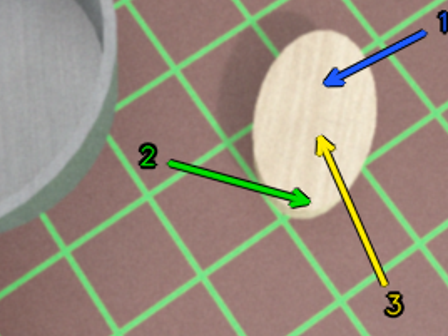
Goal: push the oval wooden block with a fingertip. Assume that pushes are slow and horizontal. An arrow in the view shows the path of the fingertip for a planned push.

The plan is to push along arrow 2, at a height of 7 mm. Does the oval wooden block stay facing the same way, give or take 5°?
No.
